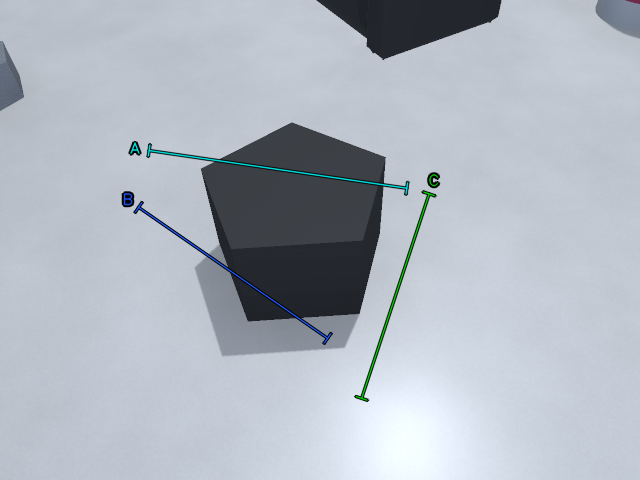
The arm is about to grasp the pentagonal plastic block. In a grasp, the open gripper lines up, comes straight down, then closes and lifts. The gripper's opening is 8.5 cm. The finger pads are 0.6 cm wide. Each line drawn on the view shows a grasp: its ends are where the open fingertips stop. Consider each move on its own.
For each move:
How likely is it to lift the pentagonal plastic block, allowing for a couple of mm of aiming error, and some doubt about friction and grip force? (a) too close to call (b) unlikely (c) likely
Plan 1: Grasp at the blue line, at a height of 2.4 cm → b
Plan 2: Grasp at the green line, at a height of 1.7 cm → b
